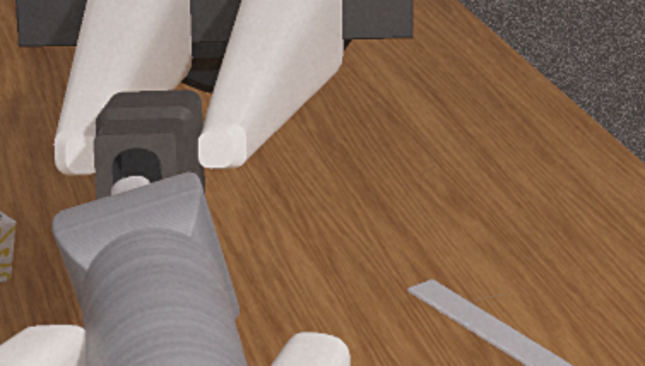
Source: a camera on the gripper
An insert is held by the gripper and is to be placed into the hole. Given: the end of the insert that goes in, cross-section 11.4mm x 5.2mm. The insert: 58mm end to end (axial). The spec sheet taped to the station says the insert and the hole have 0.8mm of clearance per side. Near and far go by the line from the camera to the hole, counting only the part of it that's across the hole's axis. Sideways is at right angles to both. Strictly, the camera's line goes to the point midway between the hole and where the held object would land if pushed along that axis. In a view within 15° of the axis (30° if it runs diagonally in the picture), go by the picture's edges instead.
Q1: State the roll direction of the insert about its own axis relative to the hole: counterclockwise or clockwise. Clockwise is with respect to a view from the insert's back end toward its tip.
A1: Counterclockwise

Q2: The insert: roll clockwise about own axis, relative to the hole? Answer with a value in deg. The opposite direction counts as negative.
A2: -13

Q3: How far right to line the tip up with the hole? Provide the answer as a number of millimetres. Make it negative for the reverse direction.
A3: -1

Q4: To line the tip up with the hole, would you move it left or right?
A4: Left

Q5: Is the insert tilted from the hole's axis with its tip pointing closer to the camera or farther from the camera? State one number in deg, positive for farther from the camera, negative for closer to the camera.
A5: -1

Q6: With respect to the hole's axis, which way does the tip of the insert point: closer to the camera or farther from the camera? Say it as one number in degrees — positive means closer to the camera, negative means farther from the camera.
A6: 1

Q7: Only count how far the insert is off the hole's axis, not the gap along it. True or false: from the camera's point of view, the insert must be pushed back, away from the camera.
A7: True

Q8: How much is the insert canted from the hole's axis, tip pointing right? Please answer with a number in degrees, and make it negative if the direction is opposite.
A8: -14

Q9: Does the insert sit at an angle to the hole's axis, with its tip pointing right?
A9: No
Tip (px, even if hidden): (138, 212)
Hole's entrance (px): (137, 191)
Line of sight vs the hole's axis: 19°
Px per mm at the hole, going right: 7.0
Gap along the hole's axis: 19 mm
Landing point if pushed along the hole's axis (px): (157, 172)
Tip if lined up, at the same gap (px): (115, 233)
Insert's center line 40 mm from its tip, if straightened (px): (83, 325)
